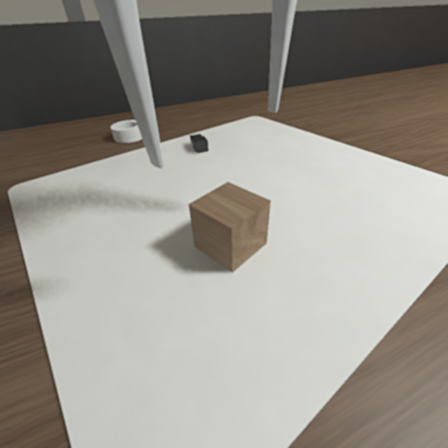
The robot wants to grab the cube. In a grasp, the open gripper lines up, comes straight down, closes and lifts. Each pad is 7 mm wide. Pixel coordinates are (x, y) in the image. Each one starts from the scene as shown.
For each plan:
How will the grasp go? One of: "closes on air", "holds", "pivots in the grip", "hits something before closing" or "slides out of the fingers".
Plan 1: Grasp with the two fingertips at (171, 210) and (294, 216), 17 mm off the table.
slides out of the fingers
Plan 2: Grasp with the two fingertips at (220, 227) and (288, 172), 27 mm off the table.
hits something before closing
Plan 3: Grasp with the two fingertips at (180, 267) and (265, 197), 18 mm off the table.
holds
